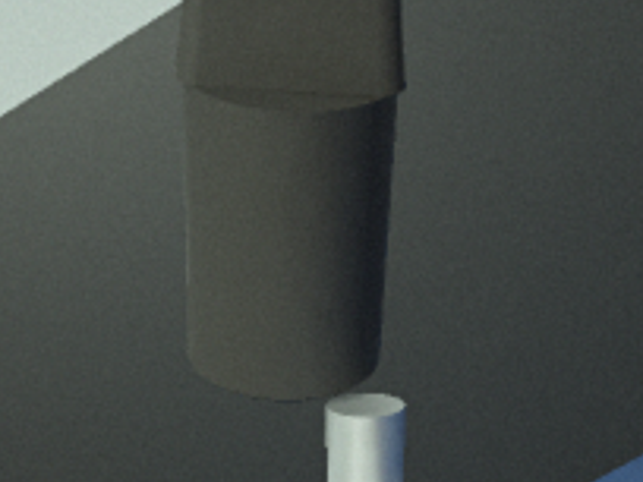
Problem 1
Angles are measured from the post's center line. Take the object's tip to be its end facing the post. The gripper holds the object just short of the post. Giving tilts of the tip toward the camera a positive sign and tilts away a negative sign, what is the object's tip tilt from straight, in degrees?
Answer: -13°
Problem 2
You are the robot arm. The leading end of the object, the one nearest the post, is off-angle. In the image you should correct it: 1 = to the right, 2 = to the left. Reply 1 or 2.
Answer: 1
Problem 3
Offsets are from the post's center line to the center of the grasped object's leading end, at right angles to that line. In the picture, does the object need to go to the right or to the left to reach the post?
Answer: It needs to go to the right.
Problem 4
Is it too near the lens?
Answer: No
